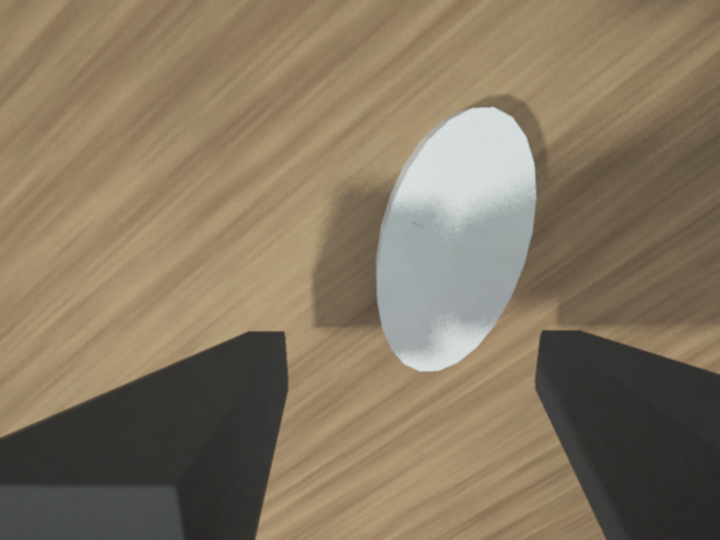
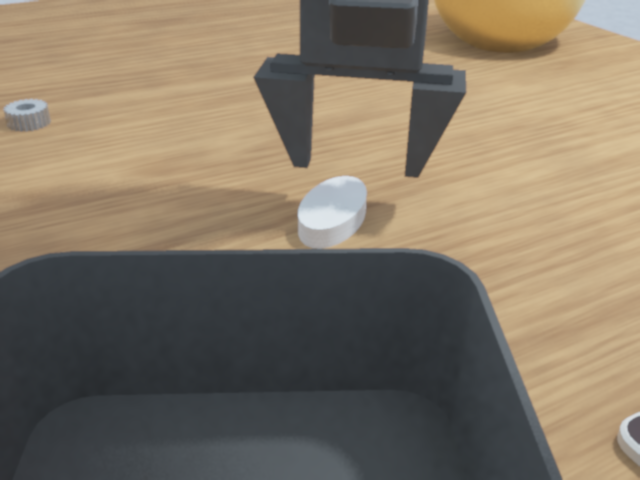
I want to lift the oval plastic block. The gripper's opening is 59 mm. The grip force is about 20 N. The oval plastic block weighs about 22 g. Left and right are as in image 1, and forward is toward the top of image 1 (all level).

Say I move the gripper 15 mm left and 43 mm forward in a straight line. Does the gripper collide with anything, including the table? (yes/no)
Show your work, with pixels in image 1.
Path of the gripper's tip: (411, 358) to (345, 173)
Height above the table: 24 mm to 24 mm
Nothing is in the way.
Answer: no
